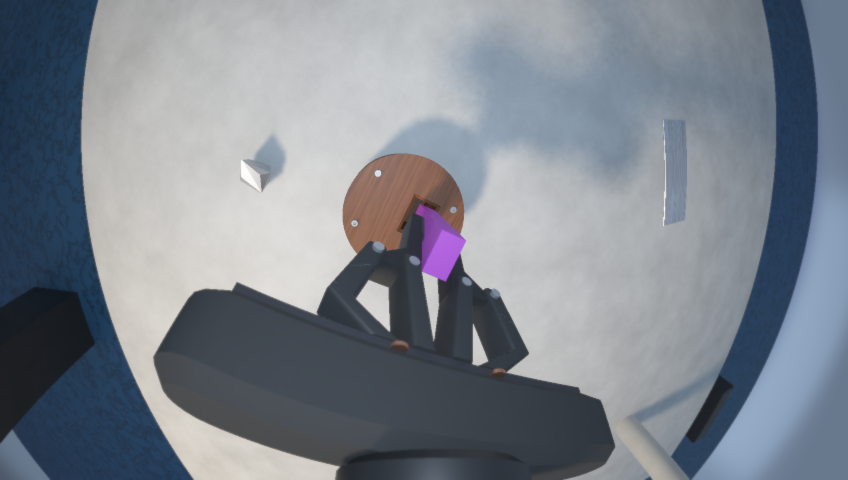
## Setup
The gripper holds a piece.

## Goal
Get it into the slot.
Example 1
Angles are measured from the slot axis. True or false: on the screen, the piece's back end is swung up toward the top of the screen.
True

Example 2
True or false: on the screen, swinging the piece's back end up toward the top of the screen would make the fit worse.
True

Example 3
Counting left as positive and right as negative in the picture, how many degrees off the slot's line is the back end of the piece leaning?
2°

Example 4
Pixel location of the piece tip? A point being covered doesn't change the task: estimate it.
(421, 220)

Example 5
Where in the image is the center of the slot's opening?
(418, 218)

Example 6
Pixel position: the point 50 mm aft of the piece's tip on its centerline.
(432, 238)

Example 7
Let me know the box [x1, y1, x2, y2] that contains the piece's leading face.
[407, 203, 435, 236]

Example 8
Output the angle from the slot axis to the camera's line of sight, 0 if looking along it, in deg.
14°

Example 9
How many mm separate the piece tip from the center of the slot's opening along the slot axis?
Unclear from nearly end-on: probably 0 to 11 mm. A look from the side would settle it.

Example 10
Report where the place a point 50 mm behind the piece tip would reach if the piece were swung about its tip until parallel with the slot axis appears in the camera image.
(436, 242)

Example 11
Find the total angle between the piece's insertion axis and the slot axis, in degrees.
3°
